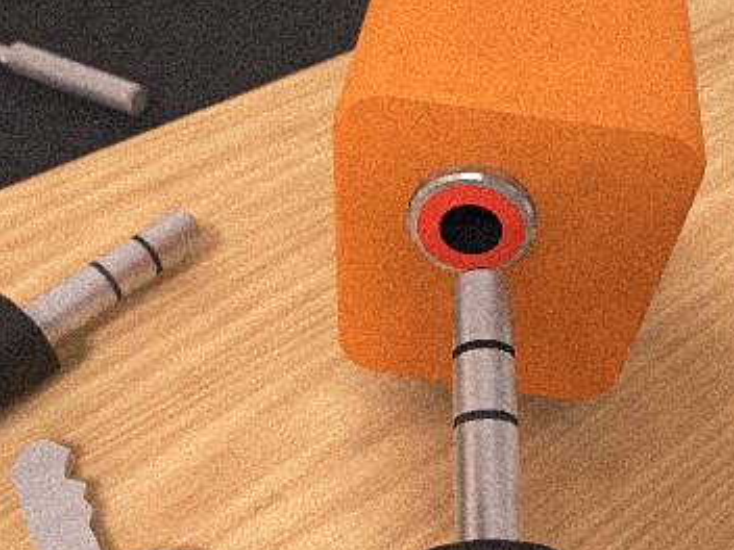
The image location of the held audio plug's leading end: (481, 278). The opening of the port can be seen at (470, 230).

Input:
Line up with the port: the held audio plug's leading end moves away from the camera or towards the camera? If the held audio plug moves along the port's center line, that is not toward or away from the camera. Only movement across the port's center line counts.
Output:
Towards
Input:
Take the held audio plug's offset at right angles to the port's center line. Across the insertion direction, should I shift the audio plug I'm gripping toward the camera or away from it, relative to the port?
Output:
I should shift it toward the camera.
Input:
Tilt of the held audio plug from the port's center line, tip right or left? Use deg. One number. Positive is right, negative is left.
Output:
-7
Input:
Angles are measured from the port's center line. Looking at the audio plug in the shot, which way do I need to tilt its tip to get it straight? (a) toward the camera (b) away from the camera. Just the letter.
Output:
b
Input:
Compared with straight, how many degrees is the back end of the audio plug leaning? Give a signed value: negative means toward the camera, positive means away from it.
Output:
+13°
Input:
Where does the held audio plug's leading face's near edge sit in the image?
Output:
(483, 266)
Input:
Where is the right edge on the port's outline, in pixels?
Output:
(502, 233)
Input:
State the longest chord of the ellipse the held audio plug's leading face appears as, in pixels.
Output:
42 px
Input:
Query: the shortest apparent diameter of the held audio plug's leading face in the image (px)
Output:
23 px
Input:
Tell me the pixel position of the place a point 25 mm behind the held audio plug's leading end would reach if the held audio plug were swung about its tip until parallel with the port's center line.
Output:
(457, 476)
